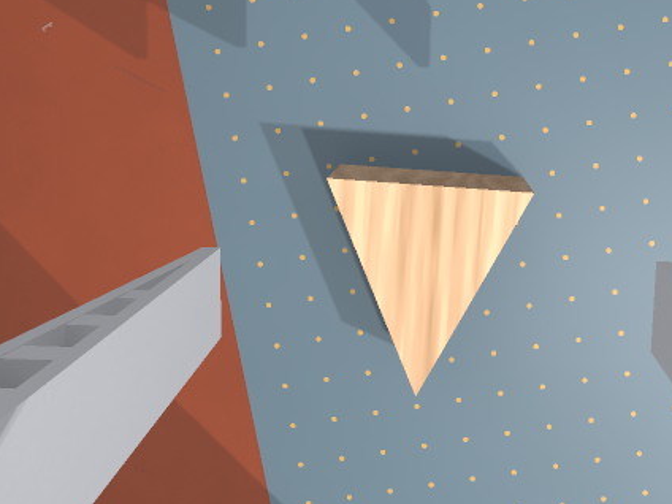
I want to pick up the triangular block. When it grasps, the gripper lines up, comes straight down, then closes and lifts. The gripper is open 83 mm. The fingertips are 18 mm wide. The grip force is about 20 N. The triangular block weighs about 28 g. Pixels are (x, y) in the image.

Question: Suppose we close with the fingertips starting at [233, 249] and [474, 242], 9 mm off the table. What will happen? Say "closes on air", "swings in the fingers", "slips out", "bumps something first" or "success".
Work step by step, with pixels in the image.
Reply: Way in: a finger hits the triangular block at [488, 271].
Answer: bumps something first
